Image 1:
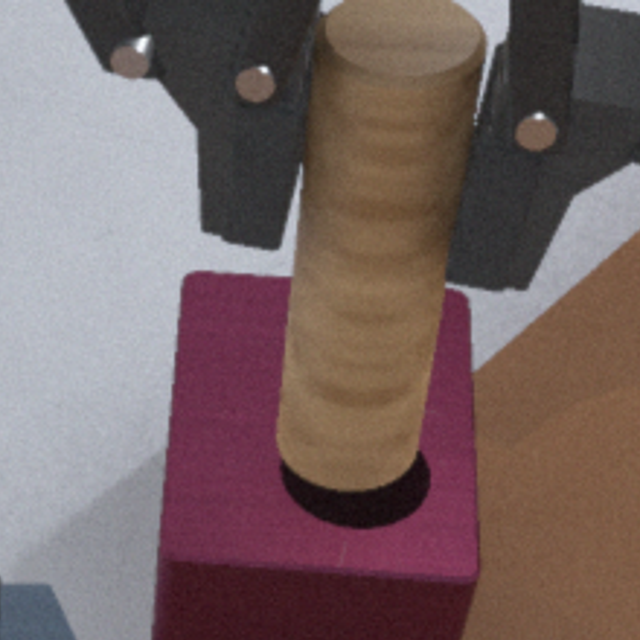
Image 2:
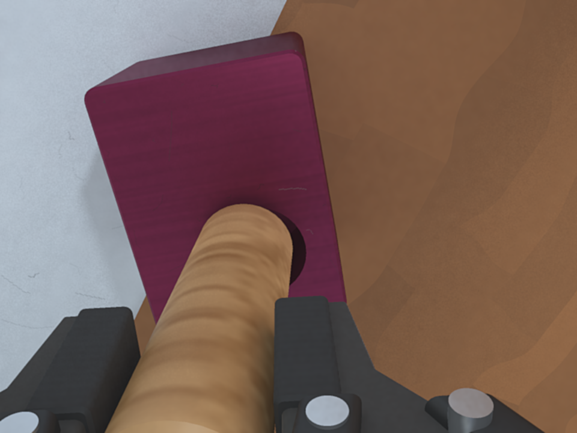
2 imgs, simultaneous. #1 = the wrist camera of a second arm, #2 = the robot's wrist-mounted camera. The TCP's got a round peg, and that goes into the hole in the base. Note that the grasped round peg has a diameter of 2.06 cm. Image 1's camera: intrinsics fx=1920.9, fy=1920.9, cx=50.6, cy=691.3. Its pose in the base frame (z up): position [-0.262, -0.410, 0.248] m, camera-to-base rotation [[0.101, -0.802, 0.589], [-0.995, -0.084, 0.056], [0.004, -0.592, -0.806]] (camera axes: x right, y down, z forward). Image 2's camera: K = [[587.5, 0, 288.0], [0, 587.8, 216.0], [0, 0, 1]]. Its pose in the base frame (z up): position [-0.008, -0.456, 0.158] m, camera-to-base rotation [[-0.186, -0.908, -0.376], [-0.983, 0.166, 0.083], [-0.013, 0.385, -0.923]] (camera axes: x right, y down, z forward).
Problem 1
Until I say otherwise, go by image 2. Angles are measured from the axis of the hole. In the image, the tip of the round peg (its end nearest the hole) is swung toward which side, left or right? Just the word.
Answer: right
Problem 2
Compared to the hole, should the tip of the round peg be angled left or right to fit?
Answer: Left.
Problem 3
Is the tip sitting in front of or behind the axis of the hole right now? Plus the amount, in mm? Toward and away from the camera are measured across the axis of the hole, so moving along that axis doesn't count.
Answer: 2.4 mm in front
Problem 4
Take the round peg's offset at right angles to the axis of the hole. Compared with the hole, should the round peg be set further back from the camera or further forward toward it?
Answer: Further back
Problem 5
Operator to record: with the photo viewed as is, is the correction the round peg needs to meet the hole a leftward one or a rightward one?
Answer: Rightward
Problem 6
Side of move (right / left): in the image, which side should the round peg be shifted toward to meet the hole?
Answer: Right
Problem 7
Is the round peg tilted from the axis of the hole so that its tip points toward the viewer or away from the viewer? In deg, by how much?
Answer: 1° away
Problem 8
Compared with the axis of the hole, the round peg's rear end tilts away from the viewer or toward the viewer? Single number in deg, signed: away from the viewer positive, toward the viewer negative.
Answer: -1
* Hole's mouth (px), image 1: x=355, y=472
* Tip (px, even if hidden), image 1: x=346, y=445
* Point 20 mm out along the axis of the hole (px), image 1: x=374, y=374
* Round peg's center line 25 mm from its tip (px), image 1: x=363, y=315
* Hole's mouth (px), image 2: x=257, y=253
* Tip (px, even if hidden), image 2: x=246, y=245
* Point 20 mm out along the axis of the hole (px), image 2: x=250, y=298
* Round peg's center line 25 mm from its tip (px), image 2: x=230, y=302
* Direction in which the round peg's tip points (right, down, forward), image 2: [0.05, -0.37, 0.93]
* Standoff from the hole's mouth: 2.2 mm
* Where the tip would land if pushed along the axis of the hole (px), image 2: x=247, y=241
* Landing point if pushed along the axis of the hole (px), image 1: x=344, y=455
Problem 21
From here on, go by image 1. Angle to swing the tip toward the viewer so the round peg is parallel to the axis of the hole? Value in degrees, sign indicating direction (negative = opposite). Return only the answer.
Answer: -1
